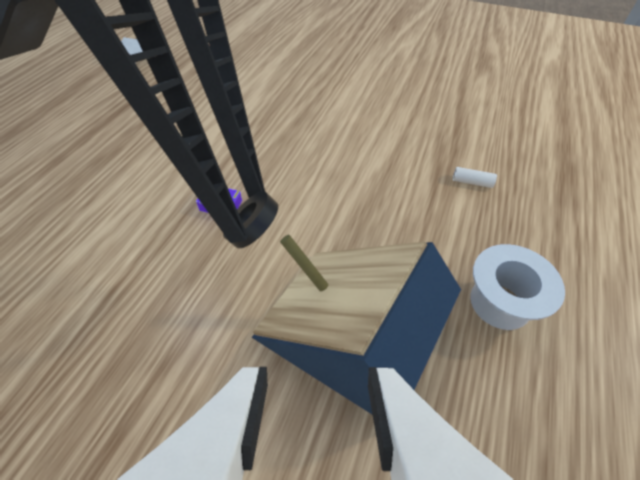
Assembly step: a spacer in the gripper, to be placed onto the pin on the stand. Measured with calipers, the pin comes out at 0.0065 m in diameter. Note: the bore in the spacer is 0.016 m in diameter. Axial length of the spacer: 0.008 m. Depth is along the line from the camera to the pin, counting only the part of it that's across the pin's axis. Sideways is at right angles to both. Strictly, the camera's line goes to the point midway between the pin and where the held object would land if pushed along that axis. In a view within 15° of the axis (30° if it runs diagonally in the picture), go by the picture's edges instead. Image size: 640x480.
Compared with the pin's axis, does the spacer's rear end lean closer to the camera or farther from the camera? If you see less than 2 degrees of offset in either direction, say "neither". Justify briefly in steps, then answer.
If it were straight, the spacer would be seen about 76° from end-on
It's seen about 70° from end-on
Its rear end leans 76 - 70 = 6° closer to the camera, so its leading end points farther from the camera
Answer: closer
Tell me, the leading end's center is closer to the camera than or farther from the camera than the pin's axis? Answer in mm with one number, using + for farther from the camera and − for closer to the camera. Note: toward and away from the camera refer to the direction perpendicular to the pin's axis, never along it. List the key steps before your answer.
Leading end at (256, 224), pin at (284, 238)
Gap along the axis ≈ 15.6 mm
Pushed straight on, it lands at (274, 247)
Its miss has a component of 0.5 px closer to the camera
Scale that way ≈ 0.61 px/mm
Offset = 0.5 / 0.61 = 0.8 mm
Answer: -0.8
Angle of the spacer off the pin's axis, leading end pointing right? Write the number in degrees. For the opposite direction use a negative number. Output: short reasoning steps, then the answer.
Leading end at (256, 224)
10 mm back along its center line: (242, 212)
If it were straight, that would be at (244, 209)
The difference has a component of 3.0 px left
At about 2.02 px/mm, that's 3.0 / 2.02 = 1.5 mm
Its rear end leans asin(1.5 / 10) = 9° that way, so its leading end points right
Answer: 9
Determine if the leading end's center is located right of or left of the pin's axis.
left
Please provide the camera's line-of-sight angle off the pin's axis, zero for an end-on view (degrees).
71 degrees
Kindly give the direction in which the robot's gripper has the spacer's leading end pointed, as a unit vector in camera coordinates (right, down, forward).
[0.63, 0.61, 0.48]
